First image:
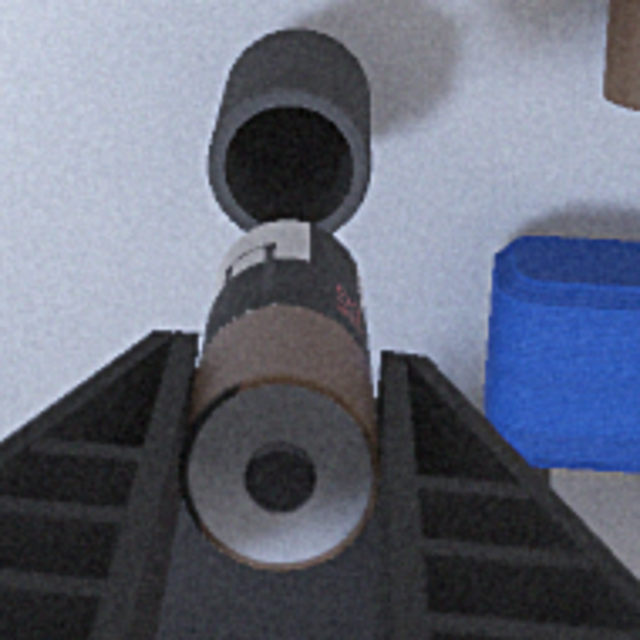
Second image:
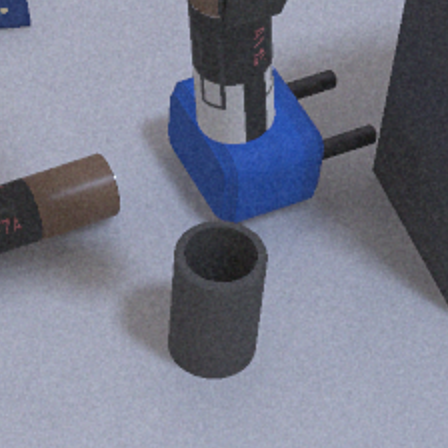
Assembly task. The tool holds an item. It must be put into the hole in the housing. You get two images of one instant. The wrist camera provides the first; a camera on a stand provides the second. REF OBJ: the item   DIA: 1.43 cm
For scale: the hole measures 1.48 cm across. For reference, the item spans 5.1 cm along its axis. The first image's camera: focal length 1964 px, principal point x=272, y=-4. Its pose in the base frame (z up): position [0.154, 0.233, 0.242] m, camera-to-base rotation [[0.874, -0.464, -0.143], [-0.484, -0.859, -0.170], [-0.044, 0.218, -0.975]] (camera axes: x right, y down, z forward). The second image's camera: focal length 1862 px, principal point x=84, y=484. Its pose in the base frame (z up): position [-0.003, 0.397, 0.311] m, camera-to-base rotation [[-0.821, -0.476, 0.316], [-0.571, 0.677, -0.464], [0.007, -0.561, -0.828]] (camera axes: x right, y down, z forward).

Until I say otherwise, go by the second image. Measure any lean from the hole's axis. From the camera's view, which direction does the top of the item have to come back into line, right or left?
Right
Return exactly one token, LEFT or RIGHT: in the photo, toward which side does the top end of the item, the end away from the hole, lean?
LEFT
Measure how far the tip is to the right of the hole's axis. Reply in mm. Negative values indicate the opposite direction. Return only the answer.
+0.1
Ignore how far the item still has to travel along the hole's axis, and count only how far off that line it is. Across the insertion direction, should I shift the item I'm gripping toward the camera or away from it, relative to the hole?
I should shift it toward the camera.
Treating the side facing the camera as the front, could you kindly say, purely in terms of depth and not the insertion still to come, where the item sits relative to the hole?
Behind it
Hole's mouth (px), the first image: x=289, y=167
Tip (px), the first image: x=288, y=293
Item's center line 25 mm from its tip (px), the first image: x=284, y=370
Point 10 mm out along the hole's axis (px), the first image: x=285, y=195
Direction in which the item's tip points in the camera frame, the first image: [0.02, -0.10, 0.99]
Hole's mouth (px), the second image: x=221, y=254
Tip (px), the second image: x=235, y=116
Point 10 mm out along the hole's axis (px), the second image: x=224, y=220
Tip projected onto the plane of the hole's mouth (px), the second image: x=222, y=248
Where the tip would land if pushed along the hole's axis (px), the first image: x=300, y=175
